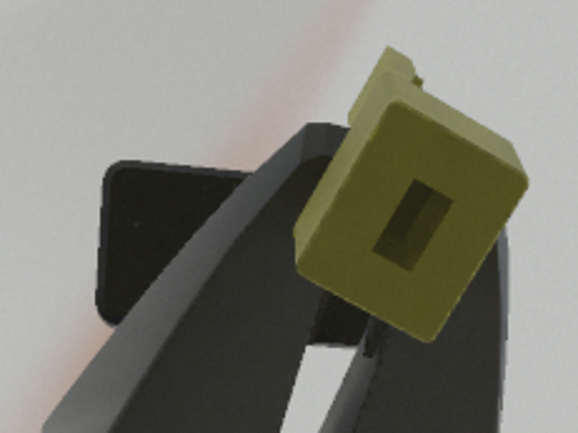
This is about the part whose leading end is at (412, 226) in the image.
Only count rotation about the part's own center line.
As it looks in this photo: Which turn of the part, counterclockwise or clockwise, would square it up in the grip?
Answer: Counterclockwise
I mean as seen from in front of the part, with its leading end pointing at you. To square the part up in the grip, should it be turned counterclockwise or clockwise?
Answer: Counterclockwise
